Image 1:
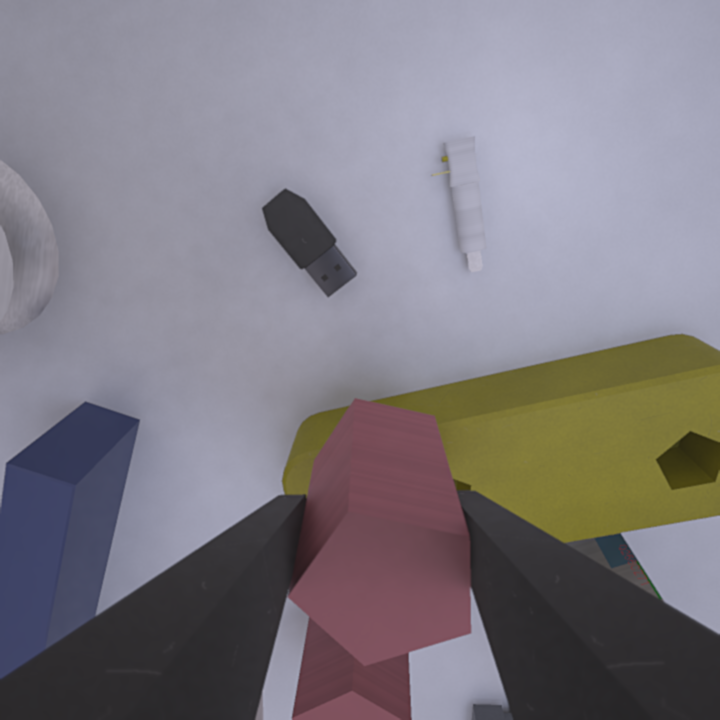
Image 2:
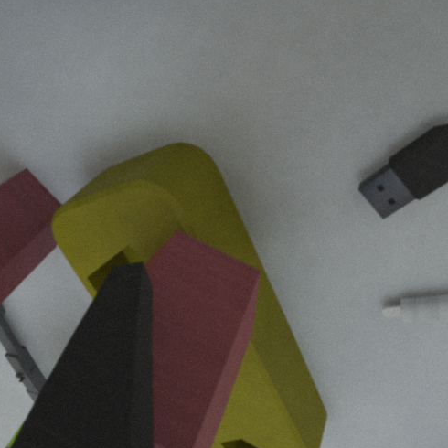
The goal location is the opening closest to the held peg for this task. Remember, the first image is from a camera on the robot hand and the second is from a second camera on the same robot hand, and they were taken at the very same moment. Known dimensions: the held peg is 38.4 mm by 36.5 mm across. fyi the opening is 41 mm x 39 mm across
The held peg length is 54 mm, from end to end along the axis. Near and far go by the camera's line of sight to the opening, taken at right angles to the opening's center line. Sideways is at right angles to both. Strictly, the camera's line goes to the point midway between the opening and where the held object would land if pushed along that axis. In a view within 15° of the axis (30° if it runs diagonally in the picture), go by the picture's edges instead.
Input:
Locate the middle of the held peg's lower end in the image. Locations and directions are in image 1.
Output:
(381, 455)
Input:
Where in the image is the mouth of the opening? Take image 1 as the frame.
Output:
(411, 514)
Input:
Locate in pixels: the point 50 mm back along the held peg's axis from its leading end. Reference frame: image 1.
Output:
(387, 575)
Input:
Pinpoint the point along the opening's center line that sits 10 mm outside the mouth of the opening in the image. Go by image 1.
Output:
(413, 535)
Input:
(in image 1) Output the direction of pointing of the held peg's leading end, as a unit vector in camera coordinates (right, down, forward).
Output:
[0.01, -0.32, 0.95]
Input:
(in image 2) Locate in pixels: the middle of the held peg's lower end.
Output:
(200, 289)
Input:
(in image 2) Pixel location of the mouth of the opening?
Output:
(143, 301)
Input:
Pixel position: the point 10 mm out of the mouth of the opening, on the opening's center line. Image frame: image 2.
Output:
(129, 321)
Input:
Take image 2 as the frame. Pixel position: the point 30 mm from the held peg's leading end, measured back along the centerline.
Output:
(159, 371)
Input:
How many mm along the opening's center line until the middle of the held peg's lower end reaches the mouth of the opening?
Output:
3.8 mm
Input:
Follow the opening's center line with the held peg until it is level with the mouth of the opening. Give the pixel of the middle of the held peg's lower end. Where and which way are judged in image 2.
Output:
(204, 281)
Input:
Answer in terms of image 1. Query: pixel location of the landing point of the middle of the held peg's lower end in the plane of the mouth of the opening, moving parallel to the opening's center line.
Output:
(381, 449)
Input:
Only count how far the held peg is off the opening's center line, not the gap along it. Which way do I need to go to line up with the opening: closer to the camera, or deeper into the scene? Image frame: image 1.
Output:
Deeper into the scene.
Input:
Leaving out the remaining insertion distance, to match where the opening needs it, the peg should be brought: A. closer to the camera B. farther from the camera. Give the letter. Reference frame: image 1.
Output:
B
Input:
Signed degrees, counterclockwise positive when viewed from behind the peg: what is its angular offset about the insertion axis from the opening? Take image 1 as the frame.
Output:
+8
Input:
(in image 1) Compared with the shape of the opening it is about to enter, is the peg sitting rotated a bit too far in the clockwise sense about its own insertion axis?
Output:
No
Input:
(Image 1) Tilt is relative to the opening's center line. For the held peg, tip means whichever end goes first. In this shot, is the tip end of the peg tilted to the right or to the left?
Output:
It's tilted to the left.
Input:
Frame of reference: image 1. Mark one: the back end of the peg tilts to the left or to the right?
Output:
right
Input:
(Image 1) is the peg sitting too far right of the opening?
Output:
no
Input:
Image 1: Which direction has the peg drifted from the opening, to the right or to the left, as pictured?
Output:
It has drifted to the left.
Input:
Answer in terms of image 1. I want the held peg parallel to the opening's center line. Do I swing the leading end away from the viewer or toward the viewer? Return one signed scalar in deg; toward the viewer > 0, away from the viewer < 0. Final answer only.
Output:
2
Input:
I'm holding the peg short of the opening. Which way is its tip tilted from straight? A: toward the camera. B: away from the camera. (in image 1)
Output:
B
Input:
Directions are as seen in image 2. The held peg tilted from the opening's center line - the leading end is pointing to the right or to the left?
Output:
left
